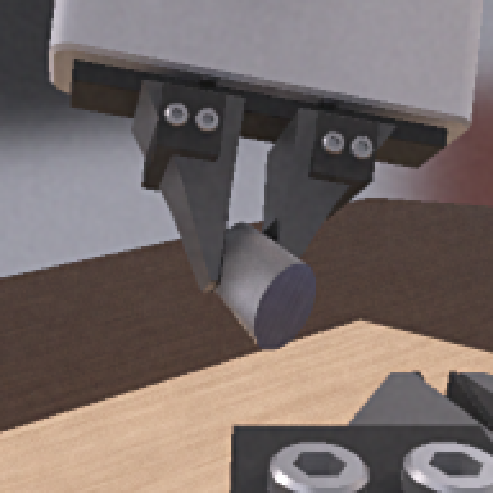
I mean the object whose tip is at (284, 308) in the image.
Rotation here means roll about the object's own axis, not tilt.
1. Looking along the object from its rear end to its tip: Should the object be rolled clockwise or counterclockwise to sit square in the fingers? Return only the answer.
Clockwise
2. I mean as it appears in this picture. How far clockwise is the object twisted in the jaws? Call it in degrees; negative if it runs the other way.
14
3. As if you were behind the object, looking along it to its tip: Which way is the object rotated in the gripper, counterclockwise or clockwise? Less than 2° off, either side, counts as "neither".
Counterclockwise
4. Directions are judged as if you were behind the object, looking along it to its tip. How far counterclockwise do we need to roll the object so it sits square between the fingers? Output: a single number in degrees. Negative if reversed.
-14
